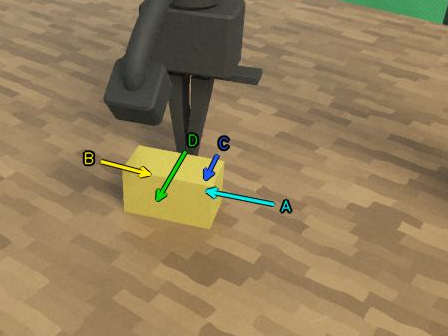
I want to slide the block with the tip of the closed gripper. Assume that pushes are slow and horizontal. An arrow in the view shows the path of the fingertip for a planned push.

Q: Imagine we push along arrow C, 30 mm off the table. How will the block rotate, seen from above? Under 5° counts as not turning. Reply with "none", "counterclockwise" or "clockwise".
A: clockwise
